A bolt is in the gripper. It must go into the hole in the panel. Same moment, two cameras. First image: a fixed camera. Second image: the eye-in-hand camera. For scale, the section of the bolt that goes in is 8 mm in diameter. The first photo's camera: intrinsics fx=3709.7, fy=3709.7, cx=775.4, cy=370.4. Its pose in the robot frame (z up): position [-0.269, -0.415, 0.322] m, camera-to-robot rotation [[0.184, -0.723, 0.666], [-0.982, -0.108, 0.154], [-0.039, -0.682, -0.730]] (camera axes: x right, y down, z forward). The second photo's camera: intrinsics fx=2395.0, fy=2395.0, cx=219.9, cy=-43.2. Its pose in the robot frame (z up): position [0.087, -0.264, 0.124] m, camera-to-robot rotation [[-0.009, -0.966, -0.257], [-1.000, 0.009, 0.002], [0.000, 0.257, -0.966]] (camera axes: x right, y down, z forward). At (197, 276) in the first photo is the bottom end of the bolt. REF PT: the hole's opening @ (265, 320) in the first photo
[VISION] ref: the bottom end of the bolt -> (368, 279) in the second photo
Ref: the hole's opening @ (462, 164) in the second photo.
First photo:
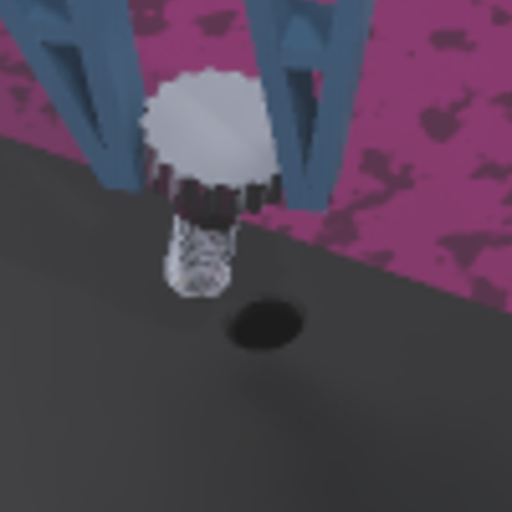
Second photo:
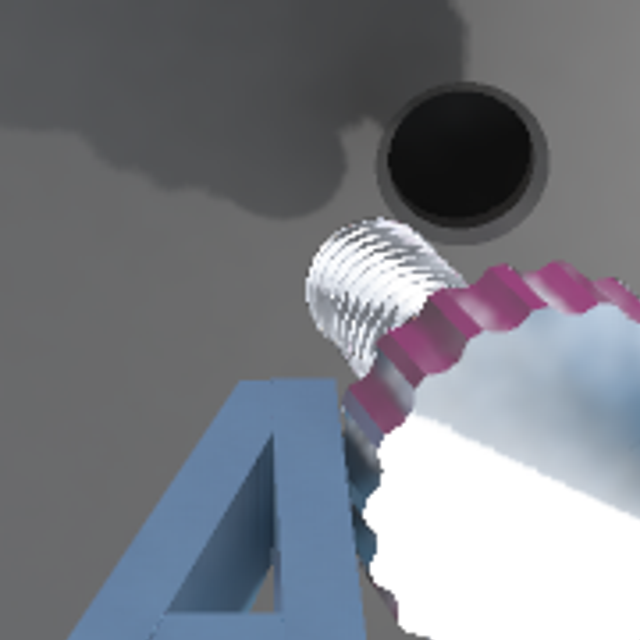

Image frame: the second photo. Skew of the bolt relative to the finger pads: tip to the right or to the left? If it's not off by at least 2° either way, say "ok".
left
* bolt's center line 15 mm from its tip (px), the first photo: (210, 196)
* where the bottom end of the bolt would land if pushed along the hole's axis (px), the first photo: (209, 333)
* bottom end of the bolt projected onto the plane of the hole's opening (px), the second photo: (358, 215)
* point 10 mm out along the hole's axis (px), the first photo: (253, 265)
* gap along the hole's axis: 10.3 mm
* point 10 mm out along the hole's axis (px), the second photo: (479, 224)
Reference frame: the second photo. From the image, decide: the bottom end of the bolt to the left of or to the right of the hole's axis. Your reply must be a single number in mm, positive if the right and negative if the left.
-6.9
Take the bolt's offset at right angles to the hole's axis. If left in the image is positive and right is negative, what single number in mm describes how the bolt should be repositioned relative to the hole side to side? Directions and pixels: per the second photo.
-6.9 mm
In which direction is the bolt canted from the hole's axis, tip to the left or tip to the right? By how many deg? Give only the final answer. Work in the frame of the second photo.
15° left
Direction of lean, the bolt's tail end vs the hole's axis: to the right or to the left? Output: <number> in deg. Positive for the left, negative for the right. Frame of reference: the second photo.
-15
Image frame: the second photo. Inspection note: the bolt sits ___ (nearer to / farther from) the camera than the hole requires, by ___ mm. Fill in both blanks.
Farther from, 1.8 mm
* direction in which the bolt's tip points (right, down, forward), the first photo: [-0.23, 0.63, 0.74]
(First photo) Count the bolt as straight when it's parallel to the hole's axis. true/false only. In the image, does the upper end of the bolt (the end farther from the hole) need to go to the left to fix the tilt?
true
